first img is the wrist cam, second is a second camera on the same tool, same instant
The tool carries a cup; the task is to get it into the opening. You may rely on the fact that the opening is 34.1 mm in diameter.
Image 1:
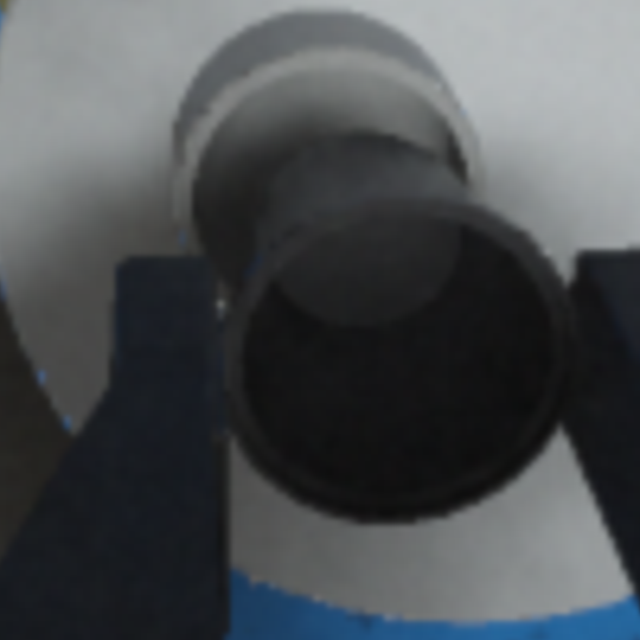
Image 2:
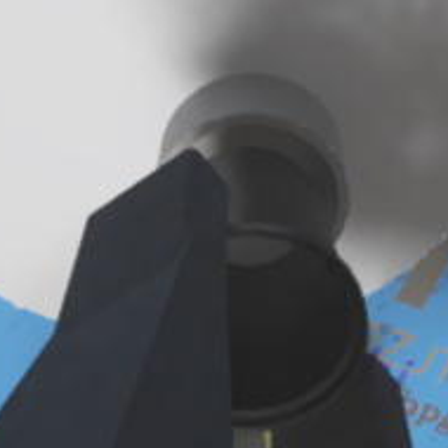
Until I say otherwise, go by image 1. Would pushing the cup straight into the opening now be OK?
Yes. It's lined up and straight, so guide it straight in.
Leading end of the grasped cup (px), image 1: (363, 233)
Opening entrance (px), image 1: (331, 199)
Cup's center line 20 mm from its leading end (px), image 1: (383, 306)
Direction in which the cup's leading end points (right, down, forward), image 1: [-0.02, -0.44, 0.90]
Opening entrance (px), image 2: (251, 203)
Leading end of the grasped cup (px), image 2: (248, 207)
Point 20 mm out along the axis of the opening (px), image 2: (251, 266)
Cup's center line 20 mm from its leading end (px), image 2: (248, 274)
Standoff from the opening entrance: 7 mm
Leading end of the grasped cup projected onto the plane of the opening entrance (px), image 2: (248, 187)
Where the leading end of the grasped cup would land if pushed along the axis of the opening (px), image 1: (356, 211)
